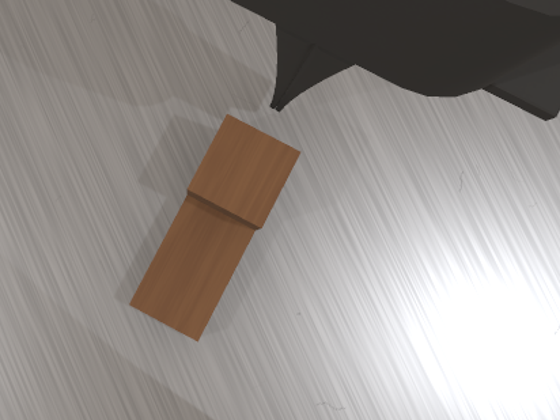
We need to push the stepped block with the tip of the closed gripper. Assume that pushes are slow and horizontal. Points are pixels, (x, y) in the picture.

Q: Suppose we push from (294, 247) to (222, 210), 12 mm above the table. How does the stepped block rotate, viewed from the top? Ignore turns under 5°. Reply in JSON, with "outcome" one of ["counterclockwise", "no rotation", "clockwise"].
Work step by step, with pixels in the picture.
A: In the picture, it goes mostly left.
The center of mass is at (222, 209).
The push's line passes through the center of mass.
Pushing left, through the center of mass, slides it with almost no turn.
Answer: {"outcome": "no rotation"}
